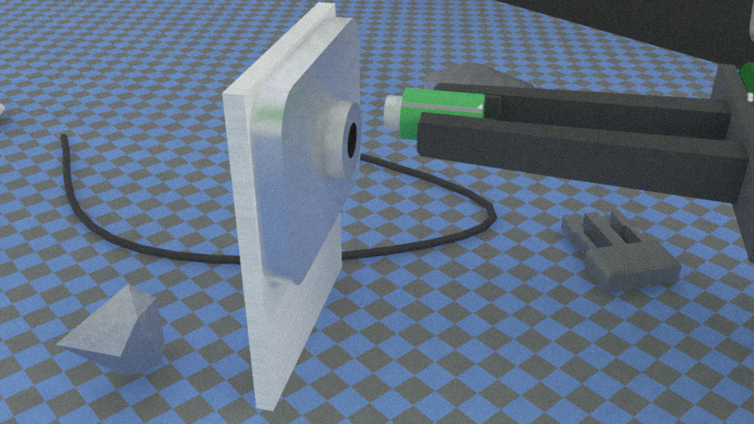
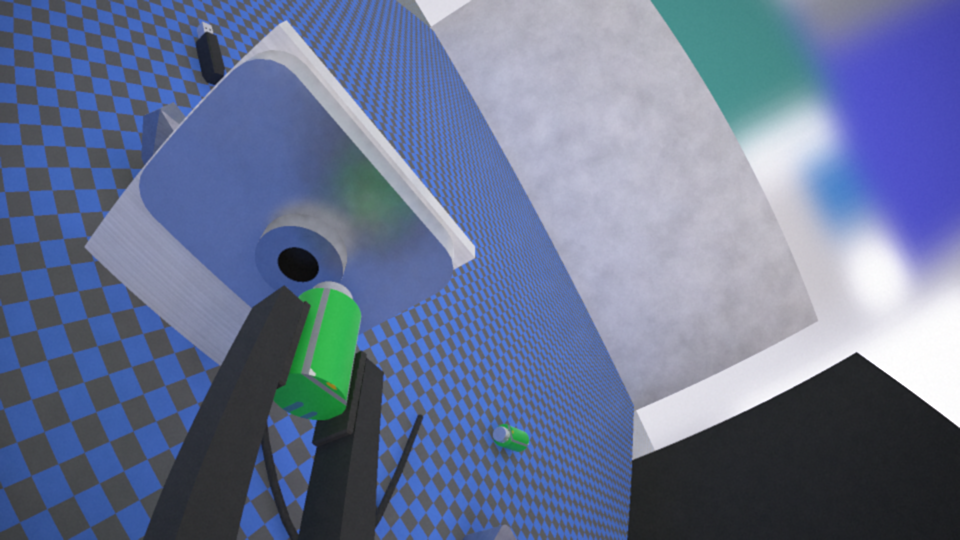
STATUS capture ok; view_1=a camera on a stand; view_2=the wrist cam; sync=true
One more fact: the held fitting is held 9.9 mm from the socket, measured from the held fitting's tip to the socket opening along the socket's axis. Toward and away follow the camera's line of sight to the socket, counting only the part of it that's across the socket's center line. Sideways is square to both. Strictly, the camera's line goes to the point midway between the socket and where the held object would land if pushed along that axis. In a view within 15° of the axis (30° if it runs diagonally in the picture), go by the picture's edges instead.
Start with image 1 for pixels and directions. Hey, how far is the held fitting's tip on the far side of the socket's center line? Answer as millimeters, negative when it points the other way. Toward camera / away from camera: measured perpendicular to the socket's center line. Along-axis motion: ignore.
+5.1
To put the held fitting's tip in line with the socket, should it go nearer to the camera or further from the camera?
Nearer
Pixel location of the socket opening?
[352, 140]
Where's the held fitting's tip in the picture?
[386, 112]
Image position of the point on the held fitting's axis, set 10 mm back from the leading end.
[415, 114]
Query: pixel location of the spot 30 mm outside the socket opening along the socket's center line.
[438, 149]
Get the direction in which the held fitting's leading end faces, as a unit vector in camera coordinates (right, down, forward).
[-0.98, -0.11, 0.16]
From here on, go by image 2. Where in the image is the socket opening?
[298, 265]
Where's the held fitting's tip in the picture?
[331, 297]
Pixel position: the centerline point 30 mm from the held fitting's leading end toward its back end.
[309, 387]
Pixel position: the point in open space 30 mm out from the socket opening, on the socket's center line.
[267, 341]
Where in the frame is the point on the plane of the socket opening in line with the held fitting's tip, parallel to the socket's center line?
[339, 274]
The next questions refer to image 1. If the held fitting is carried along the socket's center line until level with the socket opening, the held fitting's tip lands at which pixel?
[358, 109]
